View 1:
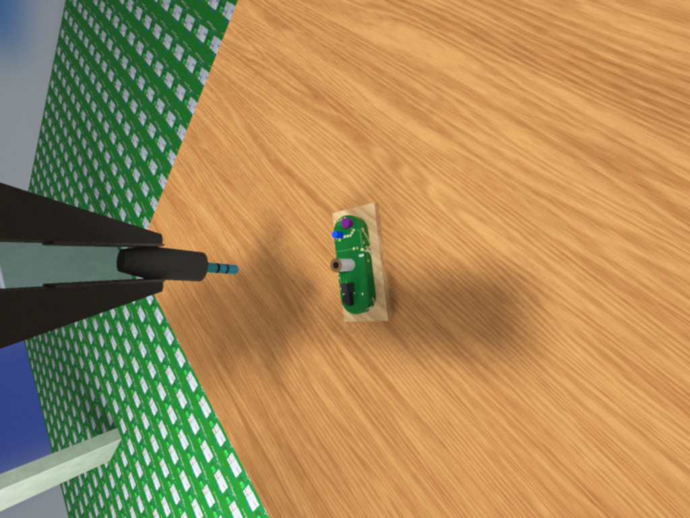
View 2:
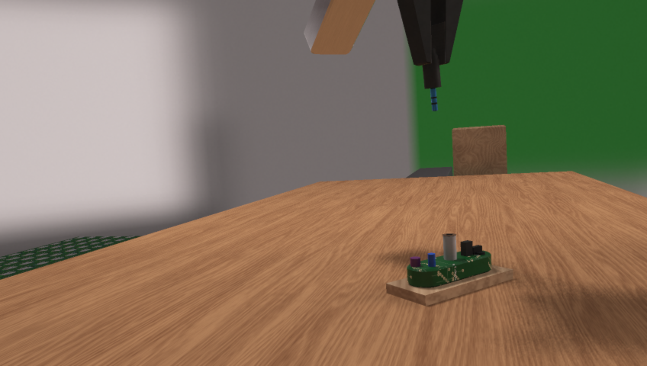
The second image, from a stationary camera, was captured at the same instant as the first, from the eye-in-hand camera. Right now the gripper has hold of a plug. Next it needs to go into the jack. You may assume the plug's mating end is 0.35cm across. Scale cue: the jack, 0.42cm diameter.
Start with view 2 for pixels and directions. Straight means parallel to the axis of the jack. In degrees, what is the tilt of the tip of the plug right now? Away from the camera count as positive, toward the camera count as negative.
+7°
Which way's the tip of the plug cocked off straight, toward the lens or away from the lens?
Away
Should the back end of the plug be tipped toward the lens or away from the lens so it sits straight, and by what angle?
Away from the lens, 7°
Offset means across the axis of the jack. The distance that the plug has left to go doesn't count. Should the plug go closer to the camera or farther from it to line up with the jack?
Closer
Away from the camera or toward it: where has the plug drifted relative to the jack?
Away from it
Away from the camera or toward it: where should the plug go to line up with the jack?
Toward it
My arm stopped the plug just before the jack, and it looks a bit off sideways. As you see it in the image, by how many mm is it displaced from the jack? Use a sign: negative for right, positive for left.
+5.3 mm
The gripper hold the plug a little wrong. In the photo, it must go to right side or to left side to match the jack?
Right side
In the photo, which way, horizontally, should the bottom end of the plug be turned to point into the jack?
Left
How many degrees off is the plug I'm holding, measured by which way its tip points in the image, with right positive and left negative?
3°
